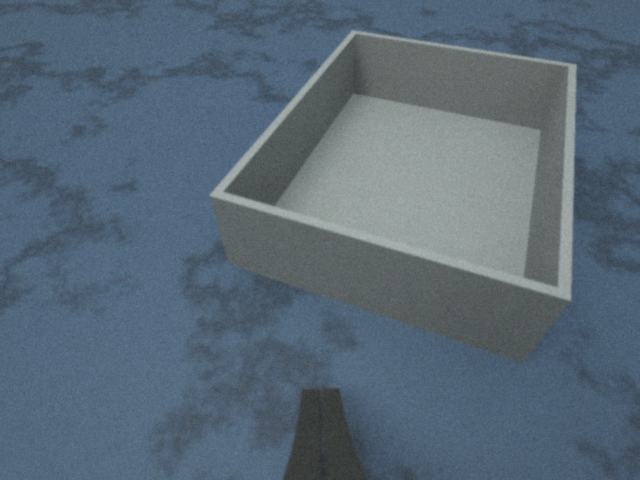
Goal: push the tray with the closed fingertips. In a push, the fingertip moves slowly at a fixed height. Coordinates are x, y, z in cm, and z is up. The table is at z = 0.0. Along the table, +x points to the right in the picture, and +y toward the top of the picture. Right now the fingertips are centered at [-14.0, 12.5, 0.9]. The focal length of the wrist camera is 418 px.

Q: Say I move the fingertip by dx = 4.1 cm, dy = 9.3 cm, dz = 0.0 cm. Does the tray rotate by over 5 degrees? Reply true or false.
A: false
